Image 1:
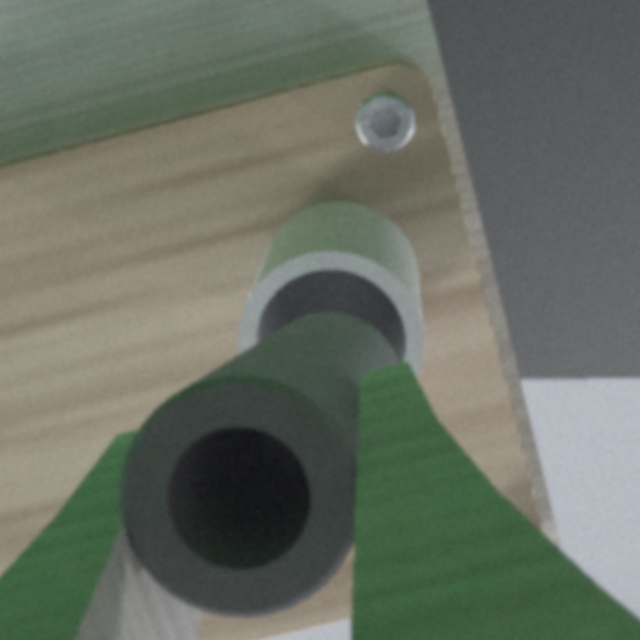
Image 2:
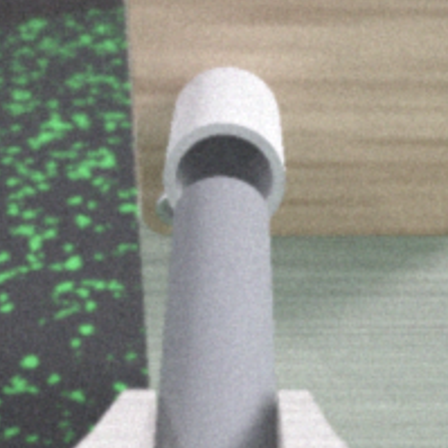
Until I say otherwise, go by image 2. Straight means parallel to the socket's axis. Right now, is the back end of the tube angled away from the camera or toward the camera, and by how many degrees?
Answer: Away from the camera, 11 degrees
